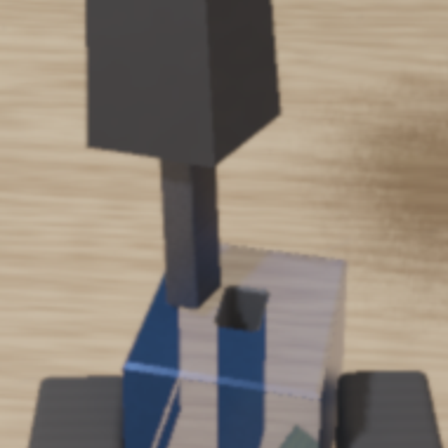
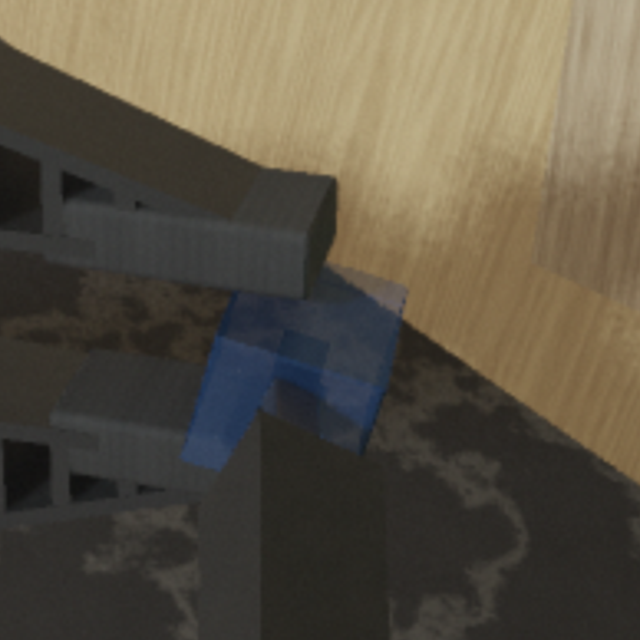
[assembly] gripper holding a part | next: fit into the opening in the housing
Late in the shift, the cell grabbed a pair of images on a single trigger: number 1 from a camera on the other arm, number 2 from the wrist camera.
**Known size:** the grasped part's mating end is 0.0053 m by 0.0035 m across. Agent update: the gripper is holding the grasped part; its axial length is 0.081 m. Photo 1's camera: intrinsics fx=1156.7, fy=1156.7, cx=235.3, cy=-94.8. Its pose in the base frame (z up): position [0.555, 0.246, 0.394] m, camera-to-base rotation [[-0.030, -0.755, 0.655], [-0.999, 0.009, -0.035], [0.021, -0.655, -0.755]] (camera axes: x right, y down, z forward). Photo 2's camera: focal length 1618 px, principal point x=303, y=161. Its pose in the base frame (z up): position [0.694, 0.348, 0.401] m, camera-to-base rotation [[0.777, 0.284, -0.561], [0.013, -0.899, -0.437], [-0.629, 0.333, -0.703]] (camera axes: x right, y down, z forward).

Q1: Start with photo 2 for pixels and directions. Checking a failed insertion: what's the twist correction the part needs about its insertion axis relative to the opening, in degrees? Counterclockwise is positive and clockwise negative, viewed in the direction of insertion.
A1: 14°

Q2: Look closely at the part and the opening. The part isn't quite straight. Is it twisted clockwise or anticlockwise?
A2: clockwise

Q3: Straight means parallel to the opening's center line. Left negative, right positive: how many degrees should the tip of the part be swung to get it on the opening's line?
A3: 9°

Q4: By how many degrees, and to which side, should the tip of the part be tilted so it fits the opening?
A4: 9° to the right

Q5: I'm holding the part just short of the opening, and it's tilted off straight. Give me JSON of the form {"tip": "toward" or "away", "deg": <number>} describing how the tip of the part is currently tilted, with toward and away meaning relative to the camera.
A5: {"tip": "away", "deg": 4}

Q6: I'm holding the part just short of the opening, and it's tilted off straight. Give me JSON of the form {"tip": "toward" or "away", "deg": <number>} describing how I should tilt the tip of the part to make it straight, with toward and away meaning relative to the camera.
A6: {"tip": "toward", "deg": 4}

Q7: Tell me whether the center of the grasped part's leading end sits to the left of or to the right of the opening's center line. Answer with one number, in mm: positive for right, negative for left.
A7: 0

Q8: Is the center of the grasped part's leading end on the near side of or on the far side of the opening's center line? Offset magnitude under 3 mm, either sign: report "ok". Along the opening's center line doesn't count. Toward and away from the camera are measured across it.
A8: Near side

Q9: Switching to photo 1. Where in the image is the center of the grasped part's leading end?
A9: x=194, y=295

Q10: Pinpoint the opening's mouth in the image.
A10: x=242, y=307

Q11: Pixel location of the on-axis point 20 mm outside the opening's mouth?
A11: x=243, y=122

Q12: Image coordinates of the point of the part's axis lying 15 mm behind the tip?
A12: x=187, y=146

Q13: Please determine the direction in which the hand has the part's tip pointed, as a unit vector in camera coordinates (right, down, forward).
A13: [0.04, 0.99, 0.16]

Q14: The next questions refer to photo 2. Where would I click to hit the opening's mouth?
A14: x=280, y=427

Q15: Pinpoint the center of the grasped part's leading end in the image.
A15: x=289, y=397

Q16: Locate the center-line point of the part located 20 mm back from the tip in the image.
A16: x=291, y=507

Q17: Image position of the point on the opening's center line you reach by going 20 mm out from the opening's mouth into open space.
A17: x=246, y=541

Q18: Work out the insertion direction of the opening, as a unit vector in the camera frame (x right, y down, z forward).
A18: [0.16, -0.43, 0.89]

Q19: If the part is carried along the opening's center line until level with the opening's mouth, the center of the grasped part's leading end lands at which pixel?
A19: x=290, y=394

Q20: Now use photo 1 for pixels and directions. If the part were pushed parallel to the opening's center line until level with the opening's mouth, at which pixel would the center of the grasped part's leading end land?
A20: x=194, y=301

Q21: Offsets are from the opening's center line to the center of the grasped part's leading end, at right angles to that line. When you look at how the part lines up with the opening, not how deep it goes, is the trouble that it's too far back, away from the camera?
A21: Yes

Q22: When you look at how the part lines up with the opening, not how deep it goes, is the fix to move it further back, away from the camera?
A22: No
